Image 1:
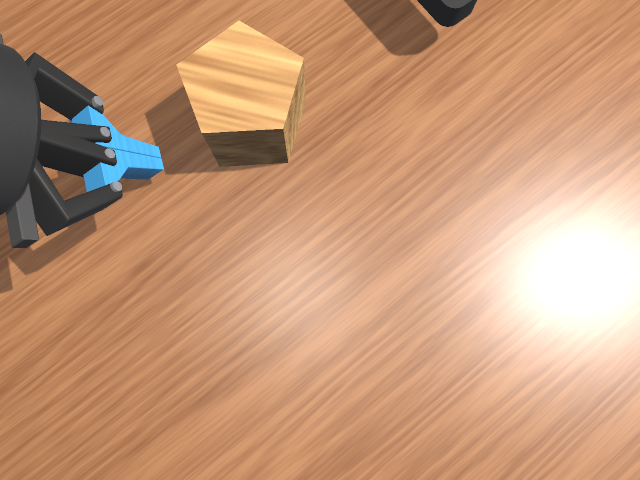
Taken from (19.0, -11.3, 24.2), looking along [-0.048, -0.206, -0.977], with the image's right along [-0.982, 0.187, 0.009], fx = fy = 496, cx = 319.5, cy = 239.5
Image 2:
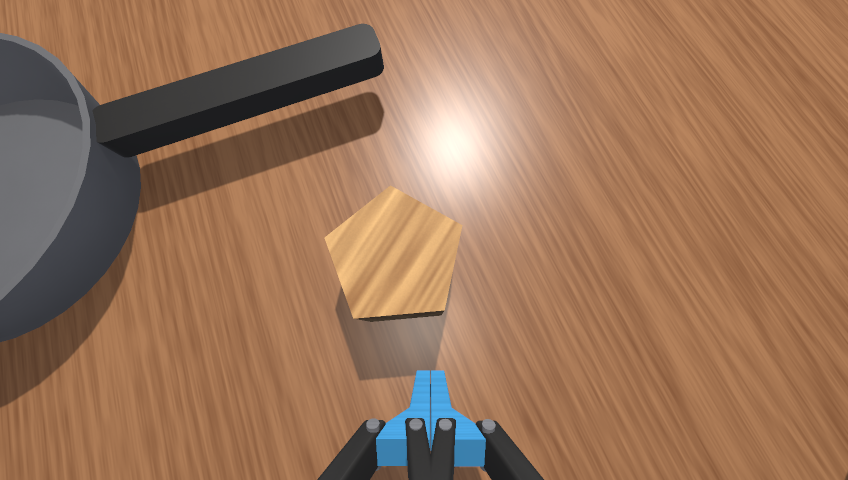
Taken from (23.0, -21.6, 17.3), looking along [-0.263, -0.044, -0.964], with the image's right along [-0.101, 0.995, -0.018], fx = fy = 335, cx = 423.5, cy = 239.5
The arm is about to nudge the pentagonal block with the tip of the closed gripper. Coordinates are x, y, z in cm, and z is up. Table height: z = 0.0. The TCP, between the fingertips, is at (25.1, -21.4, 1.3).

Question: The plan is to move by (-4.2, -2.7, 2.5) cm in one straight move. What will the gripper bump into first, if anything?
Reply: The pentagonal block

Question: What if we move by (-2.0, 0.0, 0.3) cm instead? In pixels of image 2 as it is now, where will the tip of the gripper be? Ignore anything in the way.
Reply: (434, 334)
